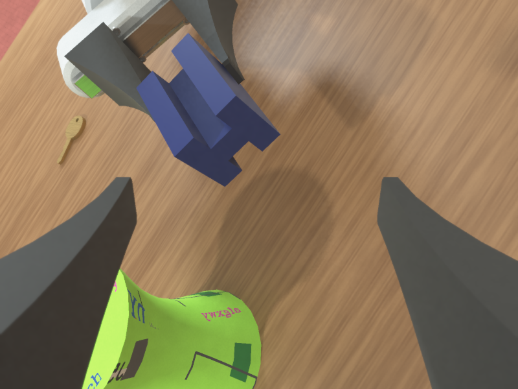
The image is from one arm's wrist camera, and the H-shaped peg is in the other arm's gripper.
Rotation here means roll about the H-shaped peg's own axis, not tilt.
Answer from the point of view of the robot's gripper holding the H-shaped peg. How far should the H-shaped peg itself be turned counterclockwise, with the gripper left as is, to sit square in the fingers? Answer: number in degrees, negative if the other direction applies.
7
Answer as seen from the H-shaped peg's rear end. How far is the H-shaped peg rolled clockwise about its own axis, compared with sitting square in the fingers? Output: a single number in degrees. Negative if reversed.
7
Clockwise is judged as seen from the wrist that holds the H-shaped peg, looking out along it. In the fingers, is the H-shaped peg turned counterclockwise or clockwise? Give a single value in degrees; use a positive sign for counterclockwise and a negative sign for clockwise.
-7
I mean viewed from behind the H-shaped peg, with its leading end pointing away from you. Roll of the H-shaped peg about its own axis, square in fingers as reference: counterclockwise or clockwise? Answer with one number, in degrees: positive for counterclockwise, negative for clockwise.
-7
